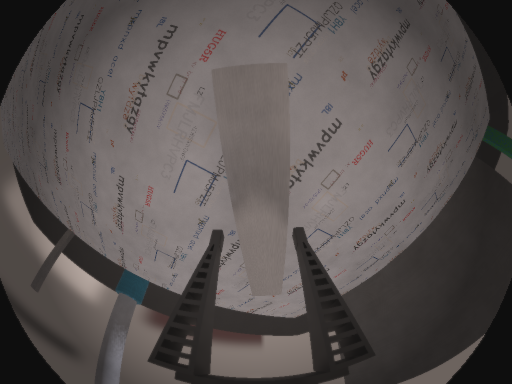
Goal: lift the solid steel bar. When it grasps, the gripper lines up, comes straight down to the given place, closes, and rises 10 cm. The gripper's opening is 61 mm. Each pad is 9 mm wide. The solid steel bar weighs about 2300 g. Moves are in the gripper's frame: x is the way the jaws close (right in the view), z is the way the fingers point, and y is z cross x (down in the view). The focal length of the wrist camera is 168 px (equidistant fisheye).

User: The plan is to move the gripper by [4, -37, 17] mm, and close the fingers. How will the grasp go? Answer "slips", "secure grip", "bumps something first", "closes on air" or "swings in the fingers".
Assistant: swings in the fingers

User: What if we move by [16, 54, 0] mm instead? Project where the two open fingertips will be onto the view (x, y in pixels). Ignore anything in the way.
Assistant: [245, 266] and [300, 263]
